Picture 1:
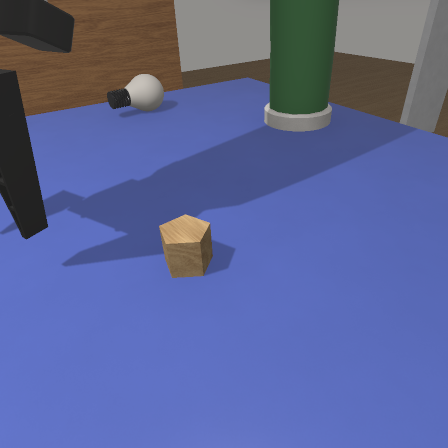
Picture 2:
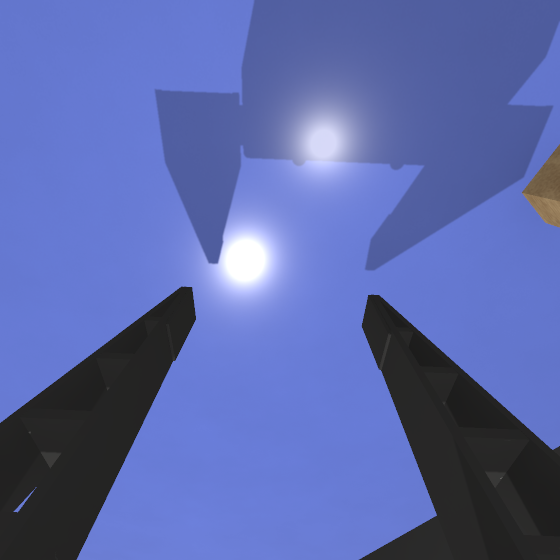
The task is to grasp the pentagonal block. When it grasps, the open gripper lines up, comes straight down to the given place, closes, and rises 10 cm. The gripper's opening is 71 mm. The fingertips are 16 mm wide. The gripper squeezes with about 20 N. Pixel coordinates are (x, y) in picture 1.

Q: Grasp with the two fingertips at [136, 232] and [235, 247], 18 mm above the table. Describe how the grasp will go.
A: It's held firmly, and lifts cleanly.
